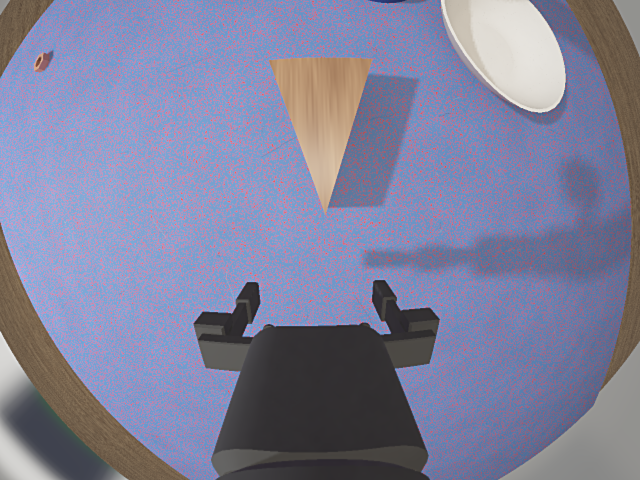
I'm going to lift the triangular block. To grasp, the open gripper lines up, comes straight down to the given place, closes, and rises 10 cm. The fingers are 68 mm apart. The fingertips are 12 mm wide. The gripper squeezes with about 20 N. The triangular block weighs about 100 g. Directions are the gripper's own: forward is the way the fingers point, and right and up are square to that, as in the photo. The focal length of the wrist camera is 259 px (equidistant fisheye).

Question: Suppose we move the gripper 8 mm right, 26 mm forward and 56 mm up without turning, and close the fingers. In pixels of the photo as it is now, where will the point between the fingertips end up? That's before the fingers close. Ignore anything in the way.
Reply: [327, 194]

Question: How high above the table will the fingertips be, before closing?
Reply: 45 mm

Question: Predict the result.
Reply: The fingers miss it, and close on air.

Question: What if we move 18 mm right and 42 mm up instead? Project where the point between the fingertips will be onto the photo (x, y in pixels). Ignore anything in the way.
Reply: [346, 222]

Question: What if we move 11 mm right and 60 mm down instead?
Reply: [333, 368]
